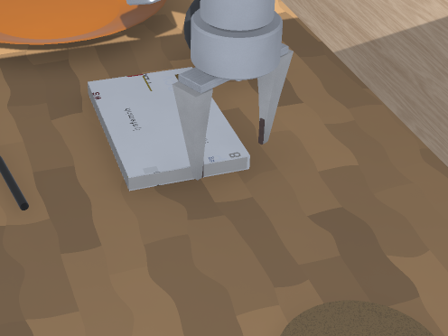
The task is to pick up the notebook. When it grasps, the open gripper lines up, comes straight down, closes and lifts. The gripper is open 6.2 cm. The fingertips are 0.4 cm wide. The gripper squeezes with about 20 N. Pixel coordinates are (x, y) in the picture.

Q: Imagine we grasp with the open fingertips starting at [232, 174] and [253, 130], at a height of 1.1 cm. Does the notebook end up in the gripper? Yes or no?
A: No
